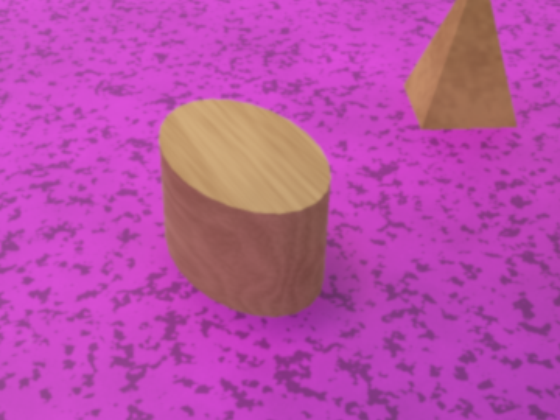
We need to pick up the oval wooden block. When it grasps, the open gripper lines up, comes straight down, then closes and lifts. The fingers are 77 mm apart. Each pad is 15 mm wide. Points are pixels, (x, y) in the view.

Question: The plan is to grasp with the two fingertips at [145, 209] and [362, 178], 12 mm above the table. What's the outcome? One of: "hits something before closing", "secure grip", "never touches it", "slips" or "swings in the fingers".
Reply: secure grip
